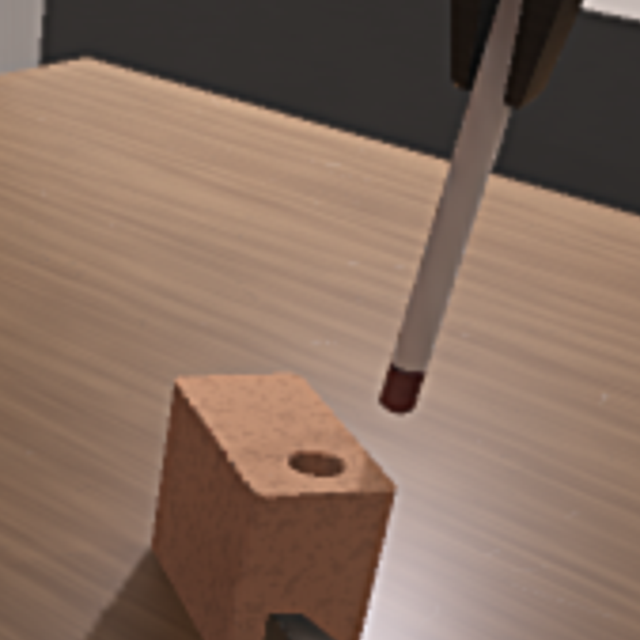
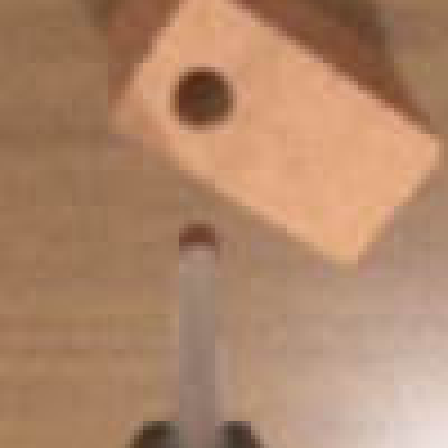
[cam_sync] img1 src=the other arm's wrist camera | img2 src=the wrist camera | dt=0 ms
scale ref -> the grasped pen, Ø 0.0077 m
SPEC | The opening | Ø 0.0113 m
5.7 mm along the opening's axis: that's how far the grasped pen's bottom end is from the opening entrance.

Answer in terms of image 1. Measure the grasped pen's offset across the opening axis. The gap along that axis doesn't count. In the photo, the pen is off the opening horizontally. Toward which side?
The right side
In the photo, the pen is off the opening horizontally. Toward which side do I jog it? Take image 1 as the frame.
The left side
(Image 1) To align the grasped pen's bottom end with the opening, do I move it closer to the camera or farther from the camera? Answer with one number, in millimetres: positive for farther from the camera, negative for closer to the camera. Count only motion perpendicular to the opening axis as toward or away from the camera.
-21.7
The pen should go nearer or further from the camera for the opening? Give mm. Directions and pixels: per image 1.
Nearer, 21.7 mm.
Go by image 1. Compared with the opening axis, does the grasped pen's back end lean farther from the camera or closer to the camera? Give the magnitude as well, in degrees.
5 degrees closer
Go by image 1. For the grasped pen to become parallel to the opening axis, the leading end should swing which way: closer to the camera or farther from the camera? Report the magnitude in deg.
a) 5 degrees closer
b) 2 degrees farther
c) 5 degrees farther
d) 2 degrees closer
a
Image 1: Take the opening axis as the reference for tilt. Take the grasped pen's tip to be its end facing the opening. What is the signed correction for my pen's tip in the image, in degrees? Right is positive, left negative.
4°
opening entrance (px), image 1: [316, 463]
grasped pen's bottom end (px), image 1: [395, 407]
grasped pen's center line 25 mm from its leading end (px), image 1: [429, 300]
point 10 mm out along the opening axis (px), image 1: [325, 419]
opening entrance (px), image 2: [202, 99]
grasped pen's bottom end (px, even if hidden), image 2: [198, 239]
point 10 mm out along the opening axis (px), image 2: [207, 120]
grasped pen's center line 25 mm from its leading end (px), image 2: [198, 301]
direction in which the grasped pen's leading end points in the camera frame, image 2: [0.00, -0.60, 0.80]
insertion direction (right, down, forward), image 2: [-0.10, -0.63, 0.77]
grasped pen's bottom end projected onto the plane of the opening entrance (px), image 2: [196, 225]
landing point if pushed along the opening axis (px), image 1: [390, 431]
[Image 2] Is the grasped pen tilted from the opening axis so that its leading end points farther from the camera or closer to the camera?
farther
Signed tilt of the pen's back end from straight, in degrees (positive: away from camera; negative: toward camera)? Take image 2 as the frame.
-3°
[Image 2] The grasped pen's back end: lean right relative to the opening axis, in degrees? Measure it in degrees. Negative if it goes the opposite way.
-5
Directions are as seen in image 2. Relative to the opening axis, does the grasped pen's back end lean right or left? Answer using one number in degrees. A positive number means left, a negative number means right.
5
